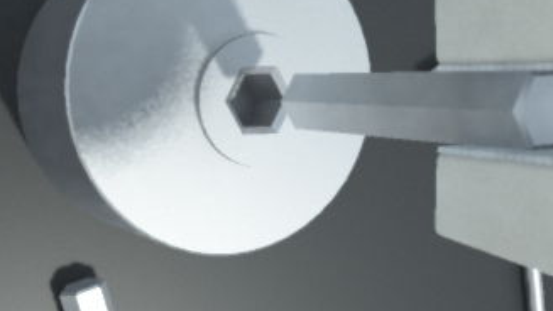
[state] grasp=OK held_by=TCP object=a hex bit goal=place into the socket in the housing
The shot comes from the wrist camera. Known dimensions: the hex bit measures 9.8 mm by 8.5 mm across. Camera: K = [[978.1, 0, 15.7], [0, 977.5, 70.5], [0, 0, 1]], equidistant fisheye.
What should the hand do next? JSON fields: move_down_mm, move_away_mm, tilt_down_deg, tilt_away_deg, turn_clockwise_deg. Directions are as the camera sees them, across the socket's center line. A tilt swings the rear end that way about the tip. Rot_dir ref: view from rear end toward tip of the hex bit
{"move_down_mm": -0.1, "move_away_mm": 0.0, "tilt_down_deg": -1, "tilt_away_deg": 0, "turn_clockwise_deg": 0}
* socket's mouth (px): (260, 100)
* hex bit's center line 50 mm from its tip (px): (519, 108)
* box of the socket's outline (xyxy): [233, 73, 285, 127]
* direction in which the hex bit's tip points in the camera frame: [-0.21, 0.01, 0.98]
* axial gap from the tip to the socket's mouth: 16.5 mm
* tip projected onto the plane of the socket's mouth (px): (259, 100)
